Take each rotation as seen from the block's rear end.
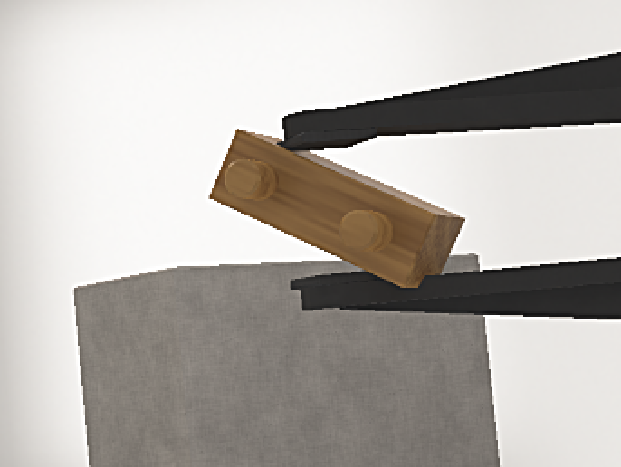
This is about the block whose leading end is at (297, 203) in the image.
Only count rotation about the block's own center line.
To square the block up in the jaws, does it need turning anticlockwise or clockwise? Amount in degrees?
clockwise, 31 degrees
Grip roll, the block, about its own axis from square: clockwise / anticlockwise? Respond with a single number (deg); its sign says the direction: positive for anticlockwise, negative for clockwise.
31
